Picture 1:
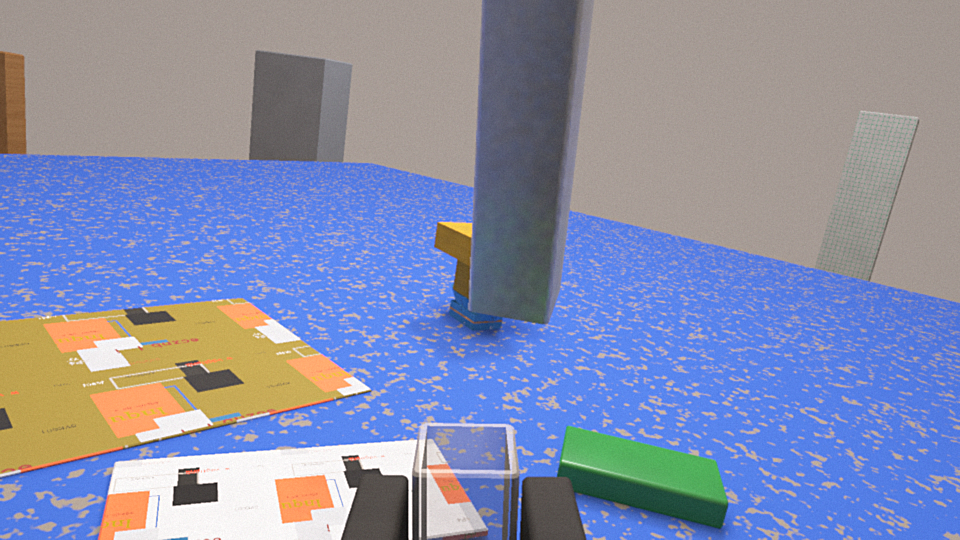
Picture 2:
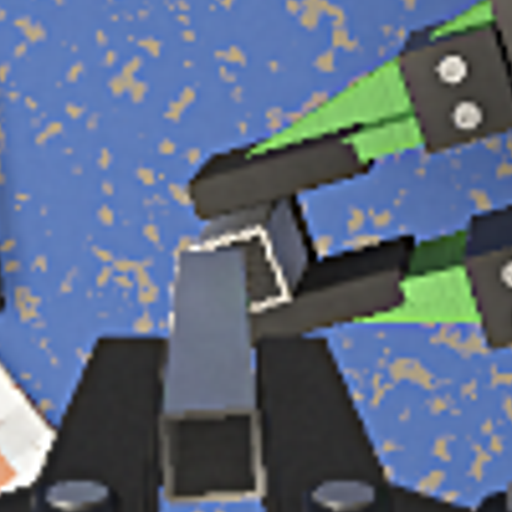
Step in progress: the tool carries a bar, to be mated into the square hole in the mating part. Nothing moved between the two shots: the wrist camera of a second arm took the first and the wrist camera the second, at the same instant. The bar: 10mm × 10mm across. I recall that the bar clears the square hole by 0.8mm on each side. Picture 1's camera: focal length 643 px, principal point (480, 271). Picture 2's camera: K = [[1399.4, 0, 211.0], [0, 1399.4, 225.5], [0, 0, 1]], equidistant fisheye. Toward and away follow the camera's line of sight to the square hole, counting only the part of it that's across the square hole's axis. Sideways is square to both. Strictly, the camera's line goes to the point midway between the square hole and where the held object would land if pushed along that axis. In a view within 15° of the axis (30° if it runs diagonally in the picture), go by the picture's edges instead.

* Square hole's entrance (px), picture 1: (466, 446)
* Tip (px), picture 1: (515, 298)
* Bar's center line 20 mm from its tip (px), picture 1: (528, 144)
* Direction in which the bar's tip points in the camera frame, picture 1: [-0.05, 0.89, 0.46]
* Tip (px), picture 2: (211, 281)
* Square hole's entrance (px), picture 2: (239, 274)
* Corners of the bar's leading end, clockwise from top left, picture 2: (176, 251), (242, 246), (246, 311), (180, 315)
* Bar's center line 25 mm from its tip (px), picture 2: (211, 325)
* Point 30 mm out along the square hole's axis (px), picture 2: (202, 338)
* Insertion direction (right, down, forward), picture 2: [0.20, -0.28, 0.94]
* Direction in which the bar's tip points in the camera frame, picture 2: [0.00, -0.20, 0.98]
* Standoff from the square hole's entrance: 22.1 mm
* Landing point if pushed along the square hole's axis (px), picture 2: (238, 238)
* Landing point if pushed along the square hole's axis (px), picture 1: (509, 454)
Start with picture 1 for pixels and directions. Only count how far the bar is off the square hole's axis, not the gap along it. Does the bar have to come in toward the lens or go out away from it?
out
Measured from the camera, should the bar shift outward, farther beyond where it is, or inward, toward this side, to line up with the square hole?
Outward
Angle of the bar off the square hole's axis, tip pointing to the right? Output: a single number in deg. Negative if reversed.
-2
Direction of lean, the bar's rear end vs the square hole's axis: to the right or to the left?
Right
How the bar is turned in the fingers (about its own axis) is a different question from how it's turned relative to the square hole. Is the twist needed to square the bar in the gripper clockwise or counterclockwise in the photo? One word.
clockwise
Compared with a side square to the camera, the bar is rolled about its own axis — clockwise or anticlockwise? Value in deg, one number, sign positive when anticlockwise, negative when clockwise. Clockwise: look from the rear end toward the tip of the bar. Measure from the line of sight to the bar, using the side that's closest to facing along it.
-10
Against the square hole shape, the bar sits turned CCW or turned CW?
CW
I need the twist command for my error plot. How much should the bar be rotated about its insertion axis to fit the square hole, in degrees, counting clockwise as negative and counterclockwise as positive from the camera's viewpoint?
15°
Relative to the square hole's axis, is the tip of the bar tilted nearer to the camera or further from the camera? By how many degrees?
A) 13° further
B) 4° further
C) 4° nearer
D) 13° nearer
A
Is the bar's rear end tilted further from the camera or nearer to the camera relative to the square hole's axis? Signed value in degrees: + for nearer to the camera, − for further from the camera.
13
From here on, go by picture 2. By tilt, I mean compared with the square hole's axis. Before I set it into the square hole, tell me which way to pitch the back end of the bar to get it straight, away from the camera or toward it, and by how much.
Away from the camera by 10°
